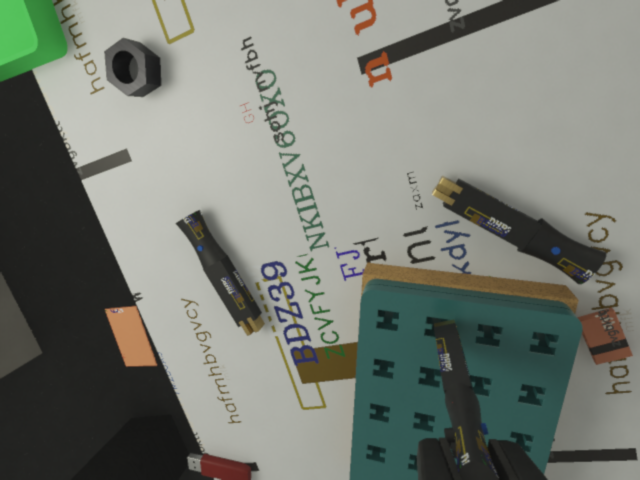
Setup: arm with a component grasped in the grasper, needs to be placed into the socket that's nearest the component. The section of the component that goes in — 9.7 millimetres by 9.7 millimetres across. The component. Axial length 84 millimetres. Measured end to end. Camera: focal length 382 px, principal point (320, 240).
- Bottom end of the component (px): (446, 329)
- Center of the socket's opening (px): (436, 328)
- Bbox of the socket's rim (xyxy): [424, 317, 449, 339]
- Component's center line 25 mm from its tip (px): (453, 361)
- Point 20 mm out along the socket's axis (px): (438, 350)
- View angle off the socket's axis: 29°

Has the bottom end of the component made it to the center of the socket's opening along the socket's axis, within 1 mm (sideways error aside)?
Yes
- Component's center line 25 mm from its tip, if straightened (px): (449, 359)
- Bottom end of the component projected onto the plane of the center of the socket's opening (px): (446, 328)
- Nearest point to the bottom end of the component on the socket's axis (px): (436, 328)

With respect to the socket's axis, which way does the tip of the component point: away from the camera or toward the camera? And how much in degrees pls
Toward, 2°

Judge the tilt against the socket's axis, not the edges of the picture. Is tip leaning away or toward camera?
toward

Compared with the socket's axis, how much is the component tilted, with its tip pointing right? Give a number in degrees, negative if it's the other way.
-3

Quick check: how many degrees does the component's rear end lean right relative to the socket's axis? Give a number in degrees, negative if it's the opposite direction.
3

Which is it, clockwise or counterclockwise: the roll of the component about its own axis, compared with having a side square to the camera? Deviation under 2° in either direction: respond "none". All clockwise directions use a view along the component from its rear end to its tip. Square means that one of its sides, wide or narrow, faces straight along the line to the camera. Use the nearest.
Counterclockwise

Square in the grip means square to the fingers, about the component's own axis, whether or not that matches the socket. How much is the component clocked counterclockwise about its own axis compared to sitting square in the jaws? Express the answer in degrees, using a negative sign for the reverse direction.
22

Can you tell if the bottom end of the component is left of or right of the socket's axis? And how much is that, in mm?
Right, 4.5 mm

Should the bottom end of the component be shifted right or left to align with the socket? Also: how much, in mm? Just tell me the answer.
Left, 4.5 mm

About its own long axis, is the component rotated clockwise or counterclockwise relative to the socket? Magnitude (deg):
Counterclockwise, 22°

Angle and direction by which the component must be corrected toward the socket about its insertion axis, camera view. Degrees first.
22° clockwise
